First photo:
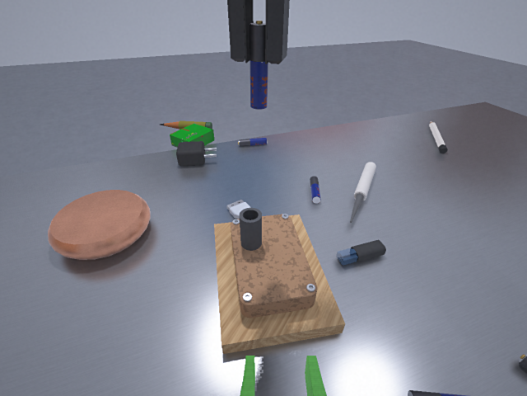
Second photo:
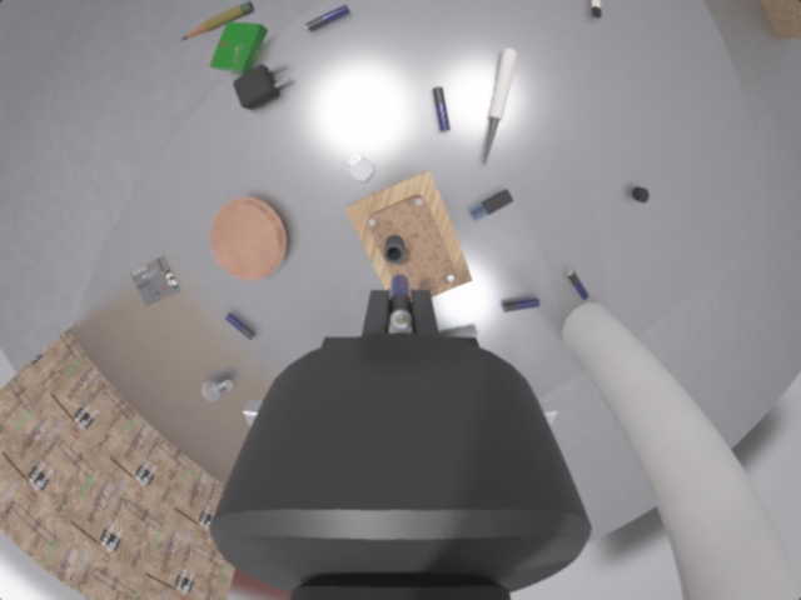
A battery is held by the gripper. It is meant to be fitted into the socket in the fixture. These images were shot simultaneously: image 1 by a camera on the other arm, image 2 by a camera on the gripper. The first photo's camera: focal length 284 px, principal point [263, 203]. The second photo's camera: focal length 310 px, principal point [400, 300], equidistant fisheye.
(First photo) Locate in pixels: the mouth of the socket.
[250, 214]
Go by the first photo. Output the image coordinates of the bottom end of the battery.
[258, 106]
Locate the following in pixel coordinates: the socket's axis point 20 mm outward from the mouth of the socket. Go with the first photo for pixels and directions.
[249, 194]
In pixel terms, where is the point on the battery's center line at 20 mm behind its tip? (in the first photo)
[259, 72]
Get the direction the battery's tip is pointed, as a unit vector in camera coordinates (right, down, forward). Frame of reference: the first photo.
[-0.02, 0.79, 0.62]
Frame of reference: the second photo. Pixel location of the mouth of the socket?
[394, 253]
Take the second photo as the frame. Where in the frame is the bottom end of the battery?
[399, 282]
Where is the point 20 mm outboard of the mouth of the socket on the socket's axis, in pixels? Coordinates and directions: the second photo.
[393, 261]
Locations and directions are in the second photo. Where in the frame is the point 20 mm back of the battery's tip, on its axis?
[400, 297]
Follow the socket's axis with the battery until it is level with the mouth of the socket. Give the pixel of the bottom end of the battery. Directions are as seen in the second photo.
[400, 244]
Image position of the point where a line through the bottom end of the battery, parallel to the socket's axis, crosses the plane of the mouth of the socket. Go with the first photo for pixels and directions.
[259, 209]
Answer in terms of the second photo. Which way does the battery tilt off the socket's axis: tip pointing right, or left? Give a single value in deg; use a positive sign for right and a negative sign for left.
-1
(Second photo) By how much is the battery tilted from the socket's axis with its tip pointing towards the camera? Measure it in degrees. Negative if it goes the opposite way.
0
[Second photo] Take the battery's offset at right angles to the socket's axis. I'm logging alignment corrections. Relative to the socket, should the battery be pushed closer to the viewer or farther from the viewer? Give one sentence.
It should be pushed farther from the viewer.
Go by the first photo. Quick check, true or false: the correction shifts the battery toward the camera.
True
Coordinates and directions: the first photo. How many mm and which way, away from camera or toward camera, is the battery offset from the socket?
6.8 mm away from the camera.
